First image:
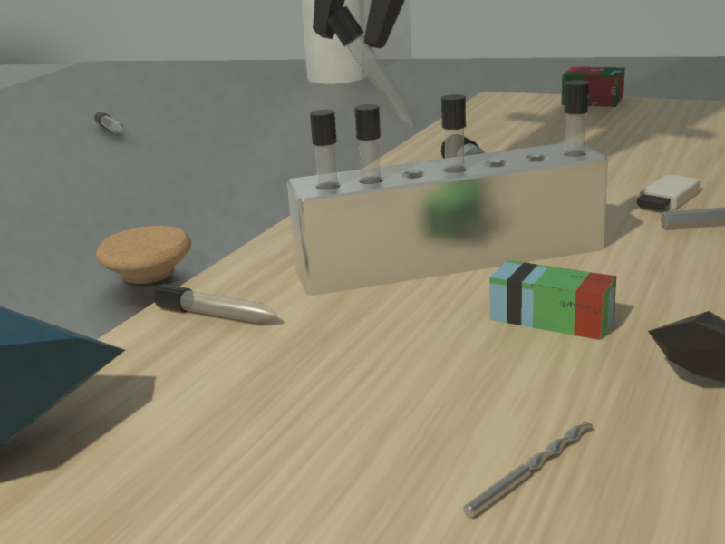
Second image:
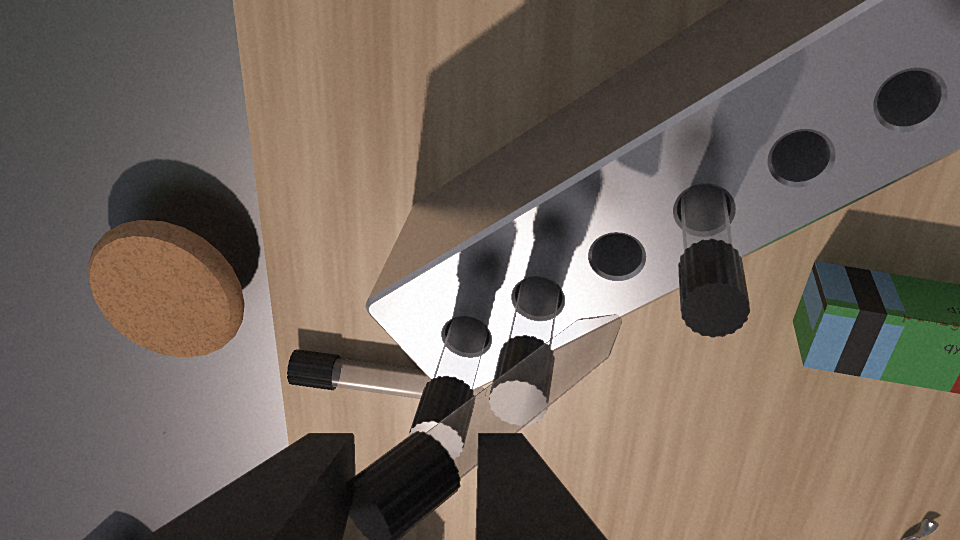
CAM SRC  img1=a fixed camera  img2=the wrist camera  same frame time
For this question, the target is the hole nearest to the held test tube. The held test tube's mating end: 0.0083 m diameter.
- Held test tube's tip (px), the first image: (413, 126)
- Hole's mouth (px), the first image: (413, 174)
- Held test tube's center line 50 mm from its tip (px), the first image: (345, 27)
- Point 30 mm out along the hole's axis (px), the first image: (410, 106)
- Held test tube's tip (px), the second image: (617, 319)
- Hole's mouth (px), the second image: (616, 257)
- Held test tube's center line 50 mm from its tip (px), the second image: (403, 486)
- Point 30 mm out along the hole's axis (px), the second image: (611, 353)
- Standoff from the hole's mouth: 21 mm
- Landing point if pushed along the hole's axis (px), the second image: (620, 255)
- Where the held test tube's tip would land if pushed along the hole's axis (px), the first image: (415, 174)
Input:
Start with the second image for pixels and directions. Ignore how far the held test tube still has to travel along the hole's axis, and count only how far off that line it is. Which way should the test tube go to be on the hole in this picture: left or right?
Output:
left
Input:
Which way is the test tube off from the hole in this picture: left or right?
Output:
right
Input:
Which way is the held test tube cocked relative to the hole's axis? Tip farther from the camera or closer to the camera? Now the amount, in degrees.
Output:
Closer, 1°
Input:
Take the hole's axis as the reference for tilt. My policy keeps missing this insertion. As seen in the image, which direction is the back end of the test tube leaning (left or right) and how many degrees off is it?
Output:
Left, 34 degrees
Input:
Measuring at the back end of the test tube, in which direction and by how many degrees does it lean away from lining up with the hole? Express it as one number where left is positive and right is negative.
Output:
+34°
